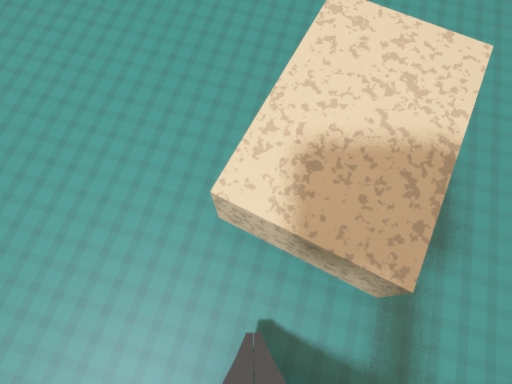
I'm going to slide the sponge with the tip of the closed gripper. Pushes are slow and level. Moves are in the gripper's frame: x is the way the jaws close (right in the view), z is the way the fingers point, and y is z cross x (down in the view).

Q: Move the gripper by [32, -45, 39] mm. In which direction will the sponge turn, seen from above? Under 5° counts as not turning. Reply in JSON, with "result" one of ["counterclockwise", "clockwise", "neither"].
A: {"result": "neither"}

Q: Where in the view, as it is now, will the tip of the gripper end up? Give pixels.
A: [330, 178]

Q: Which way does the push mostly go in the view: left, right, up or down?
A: up

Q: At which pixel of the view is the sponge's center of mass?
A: [353, 133]

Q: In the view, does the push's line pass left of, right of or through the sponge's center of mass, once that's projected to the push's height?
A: Through it

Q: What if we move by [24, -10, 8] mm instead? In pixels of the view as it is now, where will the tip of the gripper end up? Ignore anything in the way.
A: [322, 302]
